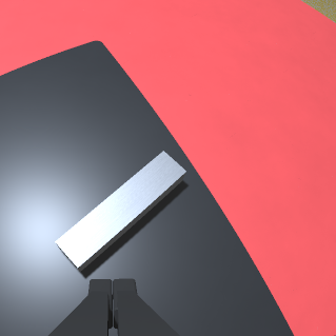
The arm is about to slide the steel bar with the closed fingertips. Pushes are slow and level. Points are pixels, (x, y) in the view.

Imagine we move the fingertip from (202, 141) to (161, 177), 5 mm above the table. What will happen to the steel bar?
It slides along with almost no turn.
